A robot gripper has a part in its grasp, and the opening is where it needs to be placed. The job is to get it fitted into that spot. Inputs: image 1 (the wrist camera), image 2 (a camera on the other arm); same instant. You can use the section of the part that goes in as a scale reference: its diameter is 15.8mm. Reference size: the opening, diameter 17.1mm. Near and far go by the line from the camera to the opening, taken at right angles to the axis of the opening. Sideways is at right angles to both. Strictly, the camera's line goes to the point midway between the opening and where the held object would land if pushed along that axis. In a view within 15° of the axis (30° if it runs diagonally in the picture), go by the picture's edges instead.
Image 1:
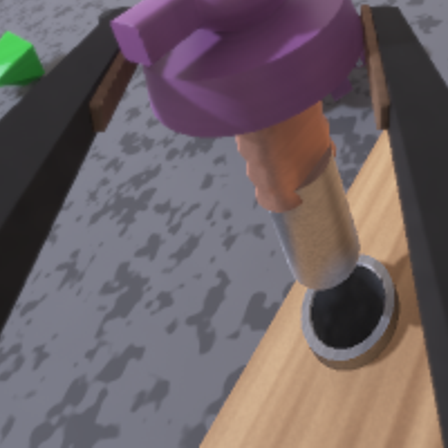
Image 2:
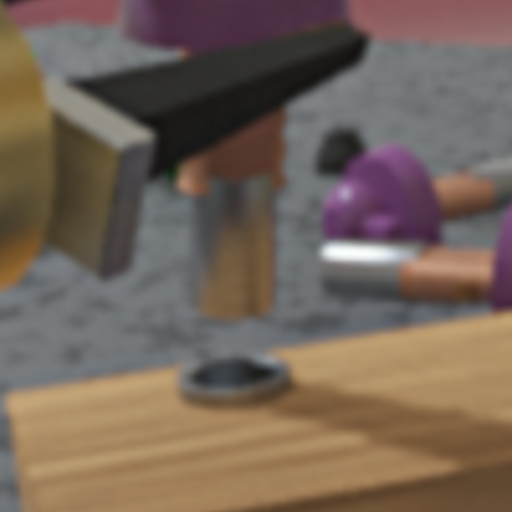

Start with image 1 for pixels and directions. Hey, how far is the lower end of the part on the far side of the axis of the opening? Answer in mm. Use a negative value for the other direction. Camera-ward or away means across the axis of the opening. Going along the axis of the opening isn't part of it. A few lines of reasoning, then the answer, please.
Image 1: lower end at (325, 254), opening at (346, 302)
Image 2: lower end at (232, 304), opening at (233, 372)
Let g be the gap along the axis, d the offset away from image 1's camera, and s the offset to the right in image 1
s ≈ 0.7 mm
In image 1 it looks 9.3 mm out along the axis: 0.63 g + 0.78 d = 9.3
In image 2 it looks 12.5 mm out along the axis: 0.94 g + 0.32 d - 0.11 s = 12.5
Solving: g = 12.9 mm, d = 1.5 mm
So: 1.5
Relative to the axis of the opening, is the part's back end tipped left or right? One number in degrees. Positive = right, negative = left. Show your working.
Lower end at (325, 254)
50 mm back along its center line: (260, 60)
If it were straight, that would be at (228, 69)
The difference has a component of 31.7 px right
At about 5.55 px/mm, that's 31.7 / 5.55 = 5.7 mm
Its back end leans asin(5.7 / 50) = 7° that way, so its lower end points left
So: 7
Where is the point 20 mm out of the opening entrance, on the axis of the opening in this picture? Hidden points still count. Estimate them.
(313, 238)
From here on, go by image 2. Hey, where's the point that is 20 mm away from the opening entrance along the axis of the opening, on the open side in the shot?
(223, 269)
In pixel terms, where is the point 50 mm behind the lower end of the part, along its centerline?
(234, 35)
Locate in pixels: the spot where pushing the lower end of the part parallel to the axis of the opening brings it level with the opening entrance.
(239, 369)
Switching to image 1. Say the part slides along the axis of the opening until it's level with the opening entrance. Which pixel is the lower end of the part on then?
(346, 294)
